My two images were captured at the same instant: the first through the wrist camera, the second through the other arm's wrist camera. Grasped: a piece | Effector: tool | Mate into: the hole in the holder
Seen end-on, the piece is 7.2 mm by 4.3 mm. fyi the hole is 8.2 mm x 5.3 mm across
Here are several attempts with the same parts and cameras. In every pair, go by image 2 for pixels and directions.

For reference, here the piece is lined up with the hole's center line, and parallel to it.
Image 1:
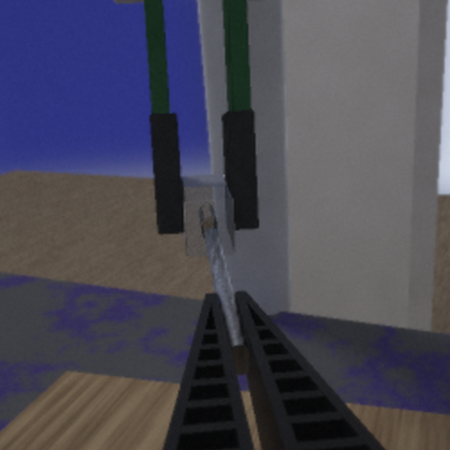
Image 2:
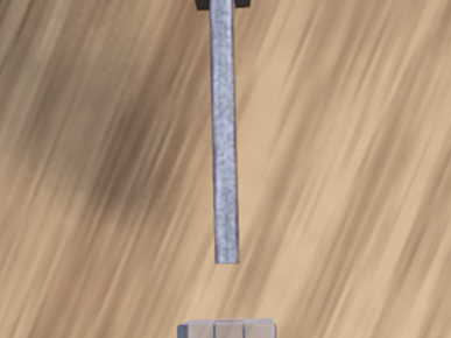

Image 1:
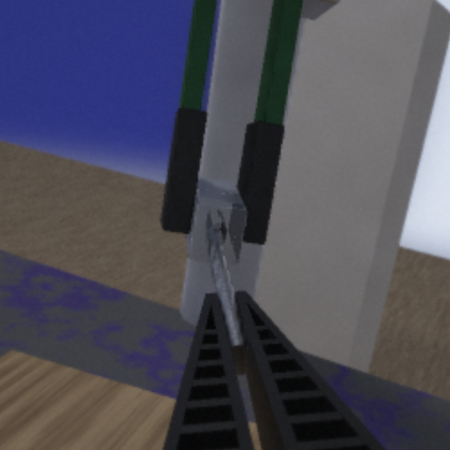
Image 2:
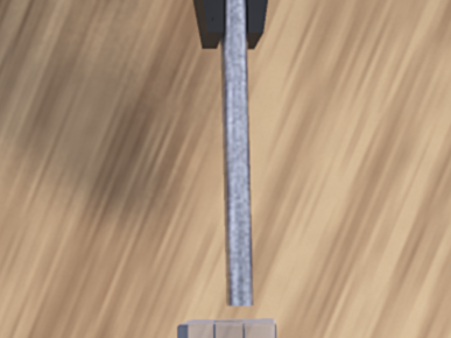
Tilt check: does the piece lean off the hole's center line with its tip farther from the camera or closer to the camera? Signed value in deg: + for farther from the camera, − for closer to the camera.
0.0
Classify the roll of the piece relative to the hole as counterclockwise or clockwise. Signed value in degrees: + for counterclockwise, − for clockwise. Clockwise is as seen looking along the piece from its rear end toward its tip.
12.1
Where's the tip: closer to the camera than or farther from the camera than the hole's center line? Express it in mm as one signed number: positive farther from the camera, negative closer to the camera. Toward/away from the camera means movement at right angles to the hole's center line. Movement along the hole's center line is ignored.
0
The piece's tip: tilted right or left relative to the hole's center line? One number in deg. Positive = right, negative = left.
0.0
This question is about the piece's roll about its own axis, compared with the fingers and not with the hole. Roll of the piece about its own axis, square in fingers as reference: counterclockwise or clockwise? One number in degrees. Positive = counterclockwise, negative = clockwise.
0.0
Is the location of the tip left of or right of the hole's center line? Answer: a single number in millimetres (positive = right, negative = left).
2
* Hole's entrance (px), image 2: (228, 321)
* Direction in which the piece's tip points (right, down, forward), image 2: [0.02, 1.00, -0.03]

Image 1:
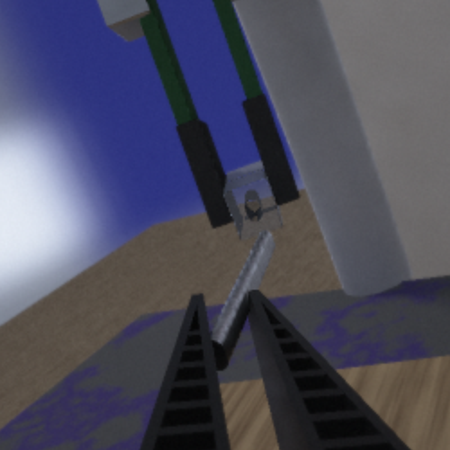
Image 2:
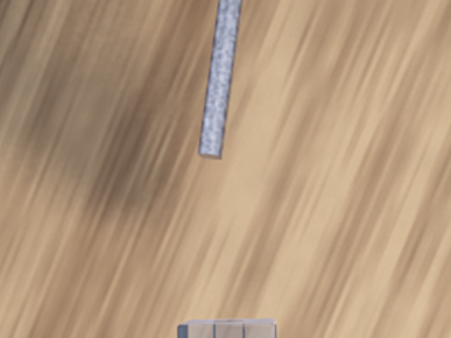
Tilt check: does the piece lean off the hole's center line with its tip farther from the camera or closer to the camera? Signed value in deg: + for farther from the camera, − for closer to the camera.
3.2
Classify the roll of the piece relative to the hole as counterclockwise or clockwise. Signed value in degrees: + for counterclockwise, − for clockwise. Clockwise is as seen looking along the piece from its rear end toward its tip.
0.3
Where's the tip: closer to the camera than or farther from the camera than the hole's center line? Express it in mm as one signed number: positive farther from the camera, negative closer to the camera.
3
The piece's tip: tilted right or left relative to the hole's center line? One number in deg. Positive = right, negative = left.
-9.1
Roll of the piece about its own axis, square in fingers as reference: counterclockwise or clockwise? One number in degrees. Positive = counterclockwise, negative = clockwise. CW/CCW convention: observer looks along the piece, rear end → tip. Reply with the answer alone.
18.9
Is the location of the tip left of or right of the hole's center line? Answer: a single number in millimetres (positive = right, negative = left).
-3
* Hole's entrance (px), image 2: (228, 321)
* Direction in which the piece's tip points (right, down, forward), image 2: [-0.13, 0.99, 0.03]
